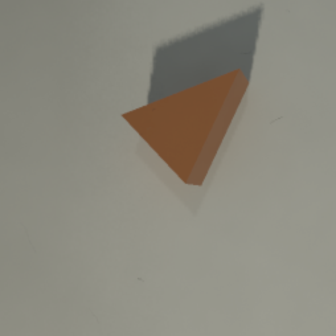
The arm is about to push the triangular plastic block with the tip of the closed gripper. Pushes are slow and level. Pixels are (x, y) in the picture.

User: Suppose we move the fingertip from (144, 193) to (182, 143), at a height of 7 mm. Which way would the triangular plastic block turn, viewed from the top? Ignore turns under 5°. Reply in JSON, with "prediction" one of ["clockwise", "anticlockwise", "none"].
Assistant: {"prediction": "none"}
